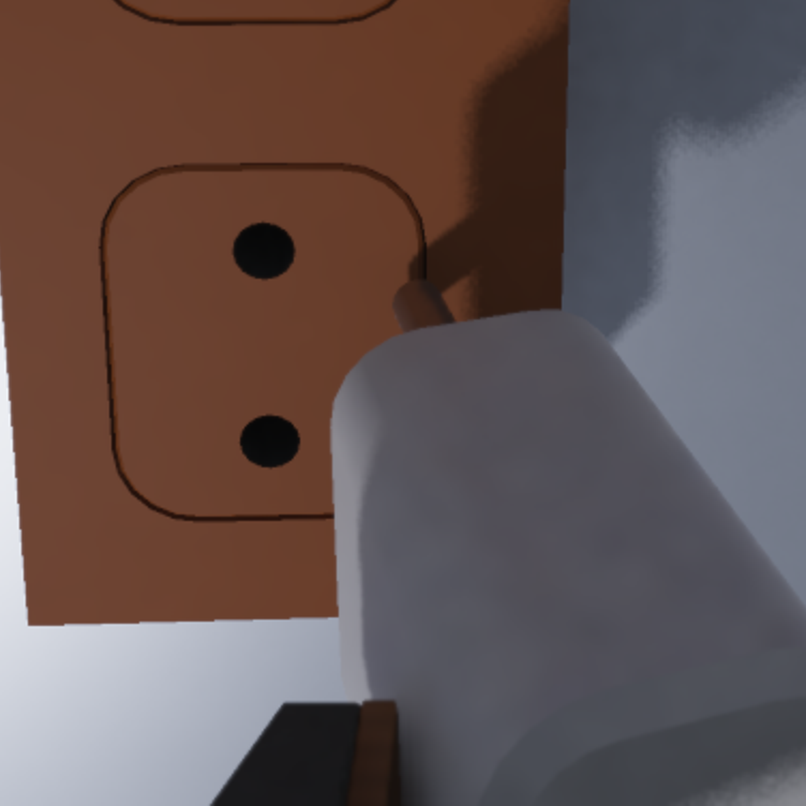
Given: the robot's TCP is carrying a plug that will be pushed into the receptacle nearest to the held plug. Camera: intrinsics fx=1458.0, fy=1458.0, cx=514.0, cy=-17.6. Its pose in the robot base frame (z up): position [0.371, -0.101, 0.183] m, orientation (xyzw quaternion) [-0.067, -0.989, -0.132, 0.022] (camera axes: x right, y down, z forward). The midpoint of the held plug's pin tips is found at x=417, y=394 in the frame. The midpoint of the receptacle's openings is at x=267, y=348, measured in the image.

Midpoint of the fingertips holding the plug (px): x=609, y=770
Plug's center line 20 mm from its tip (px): x=480, y=528
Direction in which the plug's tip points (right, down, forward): [-0.31, -0.26, 0.91]
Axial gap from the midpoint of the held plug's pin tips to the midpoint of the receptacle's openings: 1.7 mm
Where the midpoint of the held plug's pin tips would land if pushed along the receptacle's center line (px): x=417, y=384

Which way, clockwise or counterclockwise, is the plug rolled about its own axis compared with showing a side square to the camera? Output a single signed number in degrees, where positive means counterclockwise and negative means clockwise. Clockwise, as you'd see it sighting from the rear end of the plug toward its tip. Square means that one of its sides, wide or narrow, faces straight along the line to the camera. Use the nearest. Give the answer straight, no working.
-20.5

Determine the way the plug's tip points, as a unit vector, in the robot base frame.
[0.24, -0.05, -0.97]

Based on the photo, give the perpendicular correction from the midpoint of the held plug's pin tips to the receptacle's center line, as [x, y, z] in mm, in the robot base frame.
[12.8, -5.8, 0.0]

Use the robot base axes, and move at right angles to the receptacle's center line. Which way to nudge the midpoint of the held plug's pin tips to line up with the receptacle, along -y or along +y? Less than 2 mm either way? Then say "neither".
-y

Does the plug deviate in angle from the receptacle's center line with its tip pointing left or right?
Left

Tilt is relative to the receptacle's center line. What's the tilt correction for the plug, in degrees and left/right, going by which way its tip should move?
14.4° right

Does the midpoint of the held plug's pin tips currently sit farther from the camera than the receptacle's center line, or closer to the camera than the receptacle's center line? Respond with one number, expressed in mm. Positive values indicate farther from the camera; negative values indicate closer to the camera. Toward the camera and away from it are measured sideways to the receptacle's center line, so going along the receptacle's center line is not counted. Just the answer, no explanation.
2.5

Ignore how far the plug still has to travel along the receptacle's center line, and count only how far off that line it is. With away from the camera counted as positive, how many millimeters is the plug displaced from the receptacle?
2.5 mm

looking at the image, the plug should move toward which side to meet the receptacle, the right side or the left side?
the left side

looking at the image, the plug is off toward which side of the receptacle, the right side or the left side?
the right side

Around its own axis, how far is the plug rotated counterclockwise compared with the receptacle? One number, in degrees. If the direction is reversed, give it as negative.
1.2

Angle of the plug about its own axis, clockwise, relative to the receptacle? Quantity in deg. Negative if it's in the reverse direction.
-1.2
